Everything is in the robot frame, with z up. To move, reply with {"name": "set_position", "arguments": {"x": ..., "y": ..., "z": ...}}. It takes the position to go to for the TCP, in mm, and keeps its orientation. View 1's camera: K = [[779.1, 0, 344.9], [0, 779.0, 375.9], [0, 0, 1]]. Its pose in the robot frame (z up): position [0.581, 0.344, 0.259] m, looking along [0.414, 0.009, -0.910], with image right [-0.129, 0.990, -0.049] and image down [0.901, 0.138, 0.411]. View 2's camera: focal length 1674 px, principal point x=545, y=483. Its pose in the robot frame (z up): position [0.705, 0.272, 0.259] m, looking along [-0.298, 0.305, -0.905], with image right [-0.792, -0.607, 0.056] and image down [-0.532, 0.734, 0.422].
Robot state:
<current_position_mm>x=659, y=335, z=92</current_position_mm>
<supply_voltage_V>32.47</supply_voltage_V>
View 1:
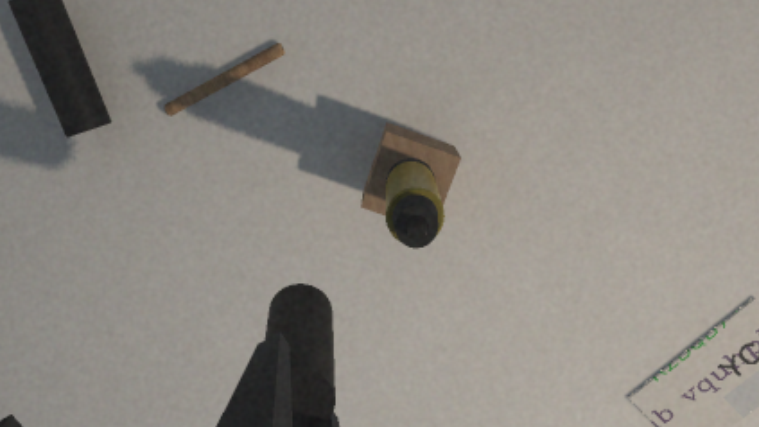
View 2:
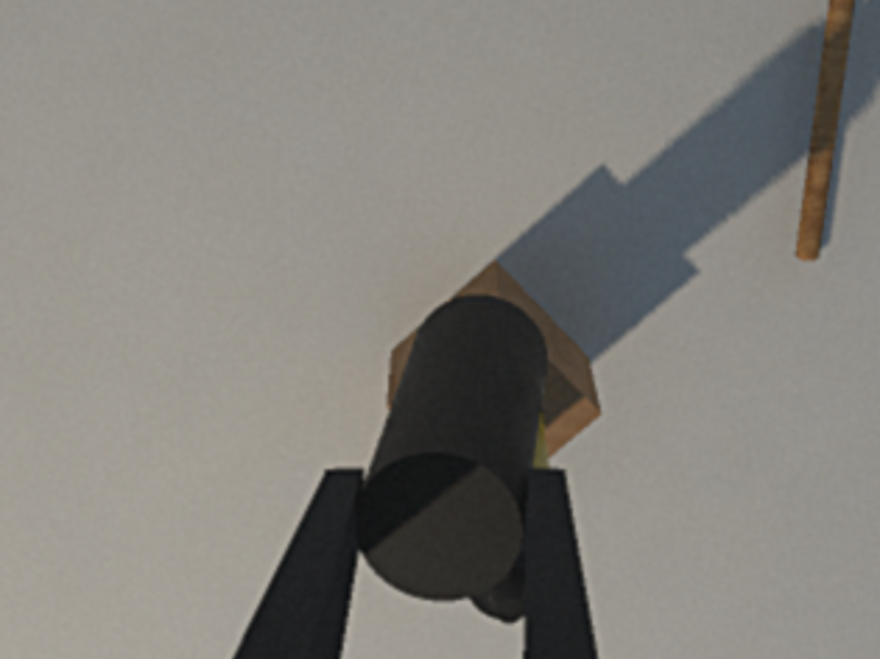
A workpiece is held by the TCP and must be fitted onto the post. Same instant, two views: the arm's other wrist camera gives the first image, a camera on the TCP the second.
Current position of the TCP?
x=659, y=335, z=92
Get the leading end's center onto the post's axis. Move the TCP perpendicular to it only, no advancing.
{"name": "set_position", "arguments": {"x": 633, "y": 363, "z": 92}}
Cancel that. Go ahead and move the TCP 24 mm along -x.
{"name": "set_position", "arguments": {"x": 635, "y": 335, "z": 92}}
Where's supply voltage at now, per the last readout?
32.47 V
